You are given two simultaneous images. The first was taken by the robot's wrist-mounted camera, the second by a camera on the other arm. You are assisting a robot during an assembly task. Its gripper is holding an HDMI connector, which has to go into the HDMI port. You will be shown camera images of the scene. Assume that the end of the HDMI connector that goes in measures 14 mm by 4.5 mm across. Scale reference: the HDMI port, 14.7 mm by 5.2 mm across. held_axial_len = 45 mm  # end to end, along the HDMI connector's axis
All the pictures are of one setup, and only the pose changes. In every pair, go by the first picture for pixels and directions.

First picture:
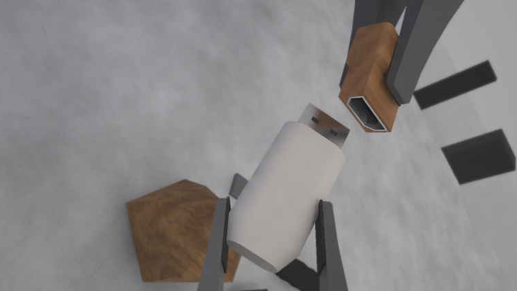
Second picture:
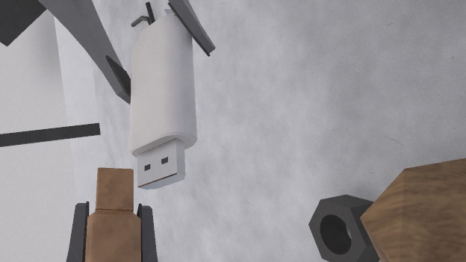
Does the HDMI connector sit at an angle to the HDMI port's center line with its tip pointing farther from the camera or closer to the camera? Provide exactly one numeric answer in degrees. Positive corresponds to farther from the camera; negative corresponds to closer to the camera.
8
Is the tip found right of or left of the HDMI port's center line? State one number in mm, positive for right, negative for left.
-9.6
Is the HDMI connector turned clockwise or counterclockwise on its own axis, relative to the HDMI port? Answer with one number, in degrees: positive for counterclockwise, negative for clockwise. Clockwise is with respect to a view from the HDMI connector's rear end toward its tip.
35
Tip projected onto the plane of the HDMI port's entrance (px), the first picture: [328, 115]
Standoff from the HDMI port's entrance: 1.3 mm

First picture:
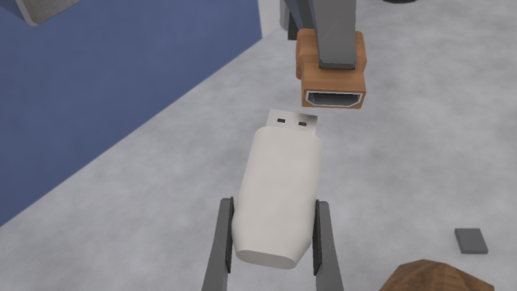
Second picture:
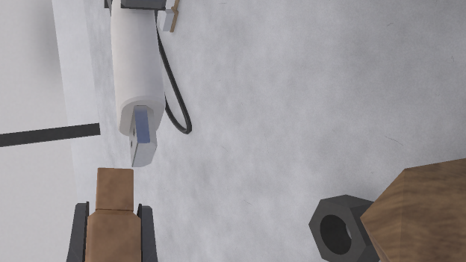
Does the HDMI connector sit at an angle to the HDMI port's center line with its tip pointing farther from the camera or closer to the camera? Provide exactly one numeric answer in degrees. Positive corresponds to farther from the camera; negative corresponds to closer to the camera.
7
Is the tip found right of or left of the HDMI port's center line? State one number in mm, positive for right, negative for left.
-11.8
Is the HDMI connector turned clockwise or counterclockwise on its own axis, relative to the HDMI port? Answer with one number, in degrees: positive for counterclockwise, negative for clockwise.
0
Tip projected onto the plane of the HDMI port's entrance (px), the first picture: [293, 111]
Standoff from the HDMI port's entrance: 2.2 mm

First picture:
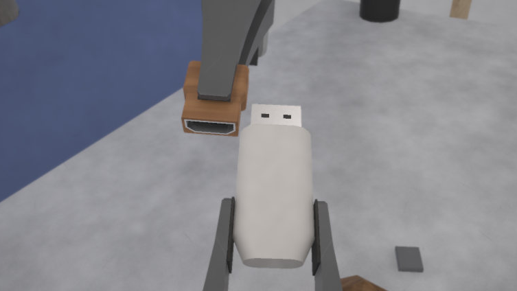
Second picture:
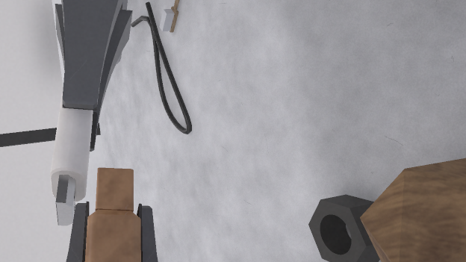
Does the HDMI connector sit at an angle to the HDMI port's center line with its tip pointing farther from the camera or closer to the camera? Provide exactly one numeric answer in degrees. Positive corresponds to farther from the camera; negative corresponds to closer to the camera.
-1
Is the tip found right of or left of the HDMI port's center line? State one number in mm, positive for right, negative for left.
19.0
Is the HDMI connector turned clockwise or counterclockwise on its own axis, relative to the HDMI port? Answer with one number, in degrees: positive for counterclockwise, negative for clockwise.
1
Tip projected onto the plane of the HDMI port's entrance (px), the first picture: [276, 106]
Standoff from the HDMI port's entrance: 1.0 mm

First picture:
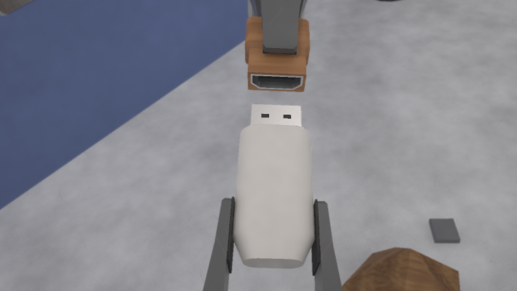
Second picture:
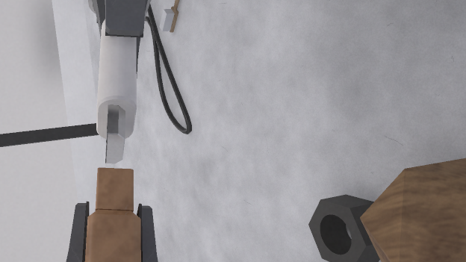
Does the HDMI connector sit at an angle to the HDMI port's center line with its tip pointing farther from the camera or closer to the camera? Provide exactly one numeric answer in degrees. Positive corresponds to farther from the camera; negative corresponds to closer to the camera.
0
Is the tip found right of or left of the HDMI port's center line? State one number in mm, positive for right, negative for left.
0.0
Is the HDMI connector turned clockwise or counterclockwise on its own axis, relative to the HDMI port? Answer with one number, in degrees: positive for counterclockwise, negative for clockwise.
0
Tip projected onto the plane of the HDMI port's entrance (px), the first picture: [276, 82]
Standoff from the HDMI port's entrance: 10.4 mm
